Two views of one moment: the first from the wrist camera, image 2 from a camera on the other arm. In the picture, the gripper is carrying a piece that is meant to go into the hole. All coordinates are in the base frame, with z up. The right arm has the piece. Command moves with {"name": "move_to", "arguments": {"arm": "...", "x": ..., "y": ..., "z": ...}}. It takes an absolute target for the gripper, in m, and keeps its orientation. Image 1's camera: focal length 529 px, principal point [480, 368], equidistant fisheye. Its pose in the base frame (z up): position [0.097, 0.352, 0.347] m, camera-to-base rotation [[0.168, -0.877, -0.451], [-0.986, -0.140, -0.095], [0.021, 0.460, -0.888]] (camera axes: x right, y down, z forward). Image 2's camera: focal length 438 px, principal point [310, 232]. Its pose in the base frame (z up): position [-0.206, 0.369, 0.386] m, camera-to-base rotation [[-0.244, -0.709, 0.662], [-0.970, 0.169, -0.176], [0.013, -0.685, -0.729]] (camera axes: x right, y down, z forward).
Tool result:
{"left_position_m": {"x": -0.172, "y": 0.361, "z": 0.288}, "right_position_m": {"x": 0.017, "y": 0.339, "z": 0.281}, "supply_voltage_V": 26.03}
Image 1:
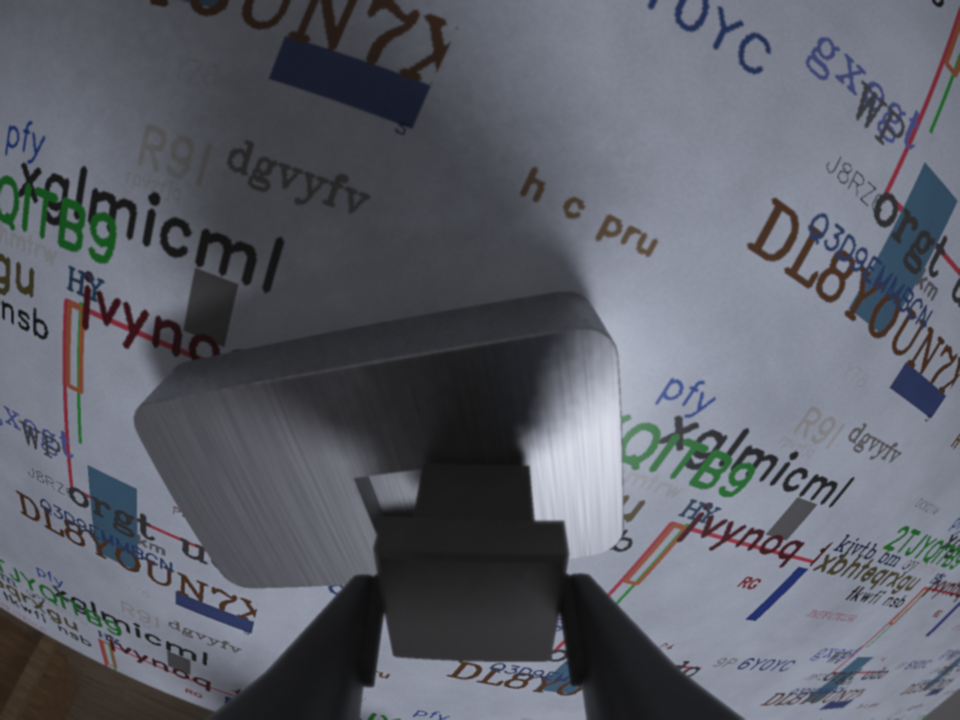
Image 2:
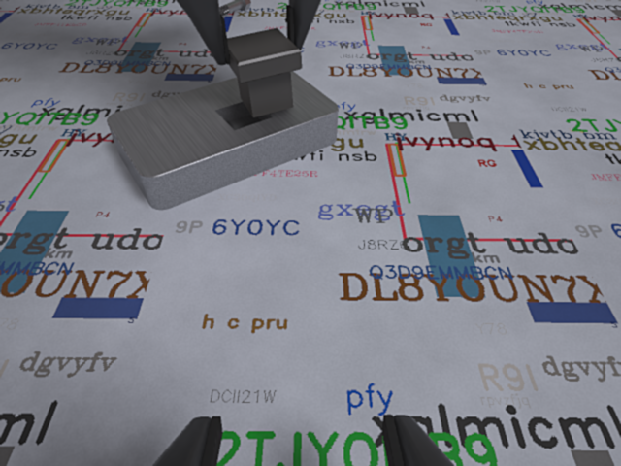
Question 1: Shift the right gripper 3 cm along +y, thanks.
{"name": "move_to", "arguments": {"arm": "right", "x": 0.017, "y": 0.369, "z": 0.281}}
